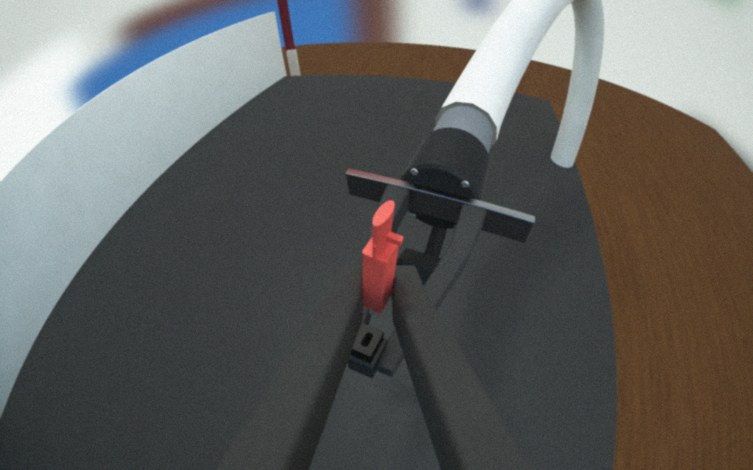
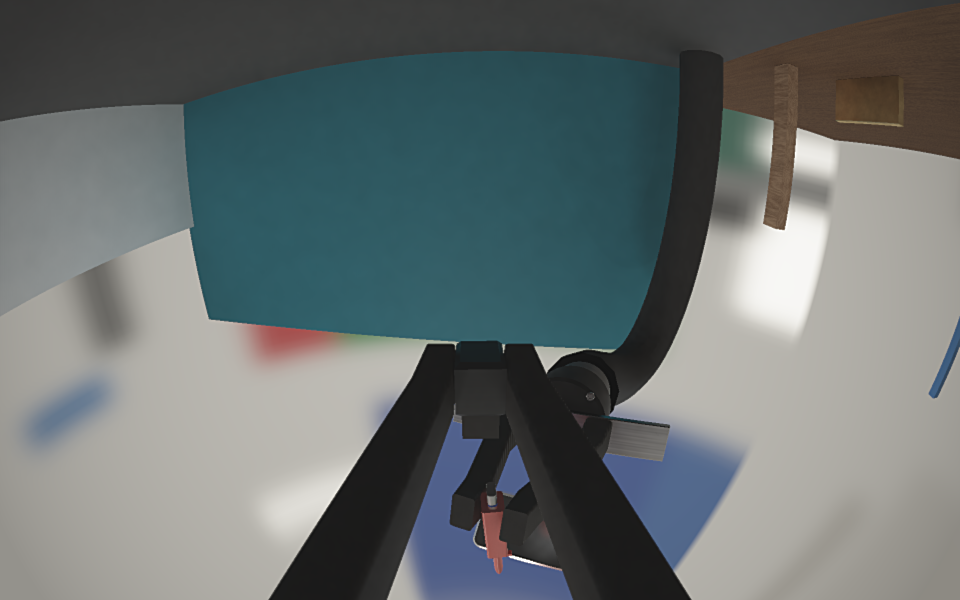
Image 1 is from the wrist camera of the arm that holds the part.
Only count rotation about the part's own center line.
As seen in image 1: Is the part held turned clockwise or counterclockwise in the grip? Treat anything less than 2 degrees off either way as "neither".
Clockwise
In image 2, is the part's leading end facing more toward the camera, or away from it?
Toward
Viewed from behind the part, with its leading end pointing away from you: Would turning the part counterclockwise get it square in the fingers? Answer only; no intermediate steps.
Yes
